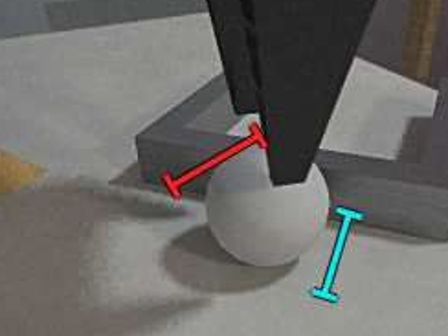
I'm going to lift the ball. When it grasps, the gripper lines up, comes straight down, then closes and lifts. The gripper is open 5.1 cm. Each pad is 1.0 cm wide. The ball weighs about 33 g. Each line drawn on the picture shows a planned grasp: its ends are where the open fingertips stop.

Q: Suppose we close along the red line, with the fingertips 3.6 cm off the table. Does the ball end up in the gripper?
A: No.
